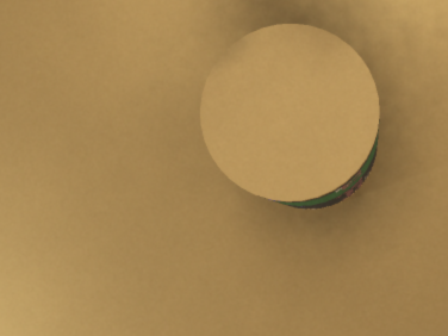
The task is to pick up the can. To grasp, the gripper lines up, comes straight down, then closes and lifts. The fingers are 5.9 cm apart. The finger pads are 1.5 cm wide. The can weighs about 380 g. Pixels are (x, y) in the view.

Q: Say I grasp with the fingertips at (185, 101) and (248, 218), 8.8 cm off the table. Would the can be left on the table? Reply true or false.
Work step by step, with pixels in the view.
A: Way in: clear.
The fingers overlap it by 2.2 cm from their tips.
They meet a corner or a slope.
That's too steep for friction to hold.
Answer: true
